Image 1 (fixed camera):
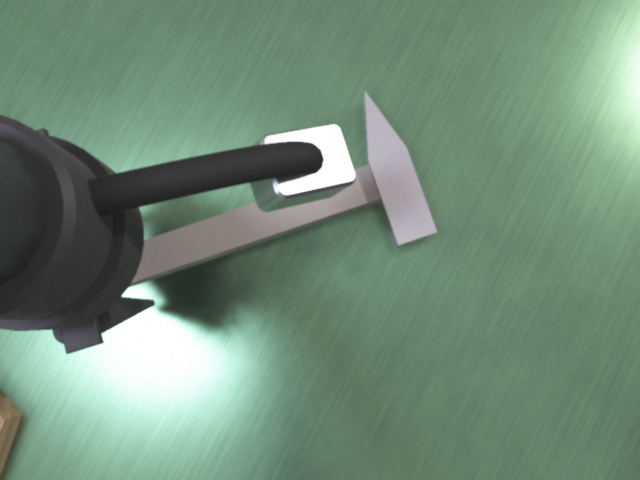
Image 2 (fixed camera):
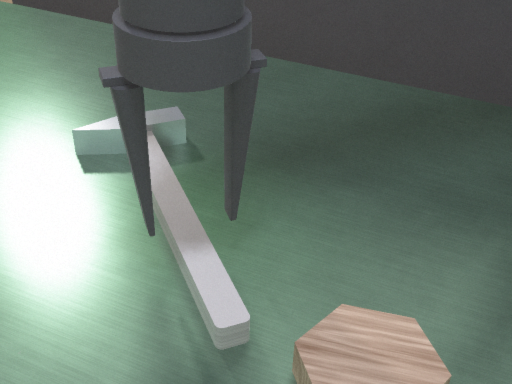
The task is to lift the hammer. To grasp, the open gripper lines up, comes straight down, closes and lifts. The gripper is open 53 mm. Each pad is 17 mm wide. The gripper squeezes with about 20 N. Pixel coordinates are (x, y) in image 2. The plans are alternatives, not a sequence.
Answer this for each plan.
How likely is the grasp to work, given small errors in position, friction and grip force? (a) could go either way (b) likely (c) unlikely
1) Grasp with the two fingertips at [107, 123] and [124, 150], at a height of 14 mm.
a
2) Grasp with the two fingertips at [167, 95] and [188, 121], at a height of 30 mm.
c
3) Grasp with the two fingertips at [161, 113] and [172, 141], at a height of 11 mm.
b
